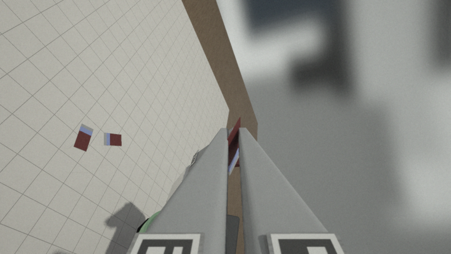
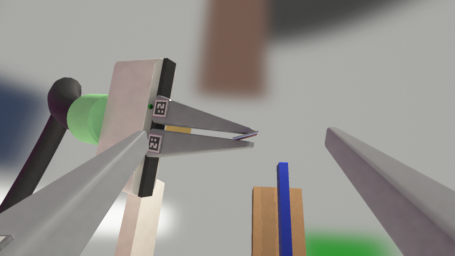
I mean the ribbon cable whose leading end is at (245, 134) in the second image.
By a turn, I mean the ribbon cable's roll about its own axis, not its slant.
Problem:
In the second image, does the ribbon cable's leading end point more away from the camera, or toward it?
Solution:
toward

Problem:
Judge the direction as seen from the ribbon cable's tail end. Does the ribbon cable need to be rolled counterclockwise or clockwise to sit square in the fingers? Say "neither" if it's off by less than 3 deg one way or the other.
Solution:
counterclockwise

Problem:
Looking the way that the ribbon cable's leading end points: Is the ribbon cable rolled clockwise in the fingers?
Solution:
yes

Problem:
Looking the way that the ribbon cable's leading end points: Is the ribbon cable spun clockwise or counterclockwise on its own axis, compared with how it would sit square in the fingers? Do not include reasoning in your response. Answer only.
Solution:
clockwise
